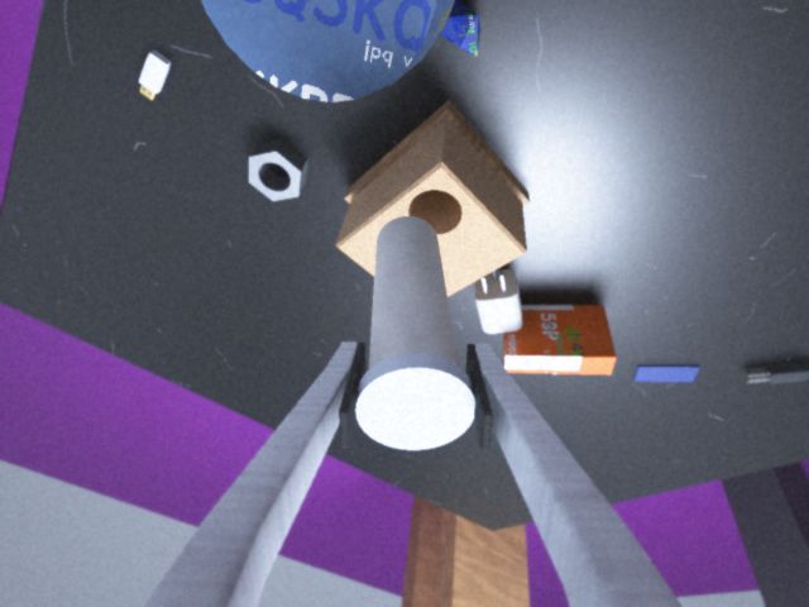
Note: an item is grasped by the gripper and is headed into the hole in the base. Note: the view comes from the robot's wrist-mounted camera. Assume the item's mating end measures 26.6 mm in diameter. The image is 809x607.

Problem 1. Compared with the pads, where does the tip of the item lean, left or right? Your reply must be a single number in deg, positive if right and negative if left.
-3
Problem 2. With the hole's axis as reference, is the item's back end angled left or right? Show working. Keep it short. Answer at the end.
Tip at (407, 243)
50 mm back along its center line: (410, 312)
If it were straight, that would be at (391, 331)
The difference has a component of 16.9 px right
At about 2.84 px/mm, that's 16.9 / 2.84 = 6.0 mm
Its back end leans asin(6.0 / 50) = 7° that way, so its tip points left
Final answer: Right
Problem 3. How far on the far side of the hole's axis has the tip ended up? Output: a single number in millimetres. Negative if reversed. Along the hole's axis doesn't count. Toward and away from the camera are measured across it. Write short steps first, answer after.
Tip at (407, 243), hole at (435, 213)
Gap along the axis ≈ 46.3 mm
Pushed straight in, it lands at (418, 185)
Its miss has a component of 25.3 px towards the camera
Scale that way ≈ 1.66 px/mm
Offset = 25.3 / 1.66 = 15.2 mm
Final answer: -15.2
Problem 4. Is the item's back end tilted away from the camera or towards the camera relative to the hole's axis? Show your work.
Tip at (407, 243)
50 mm back along its center line: (410, 312)
If it were straight, that would be at (391, 331)
The difference has a component of 18.5 px towards the camera
At about 1.86 px/mm, that's 18.5 / 1.86 = 9.9 mm
Its back end leans asin(9.9 / 50) = 11° that way, so its tip points away from the camera
Final answer: Towards
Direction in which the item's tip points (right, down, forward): [-0.02, -0.58, 0.81]
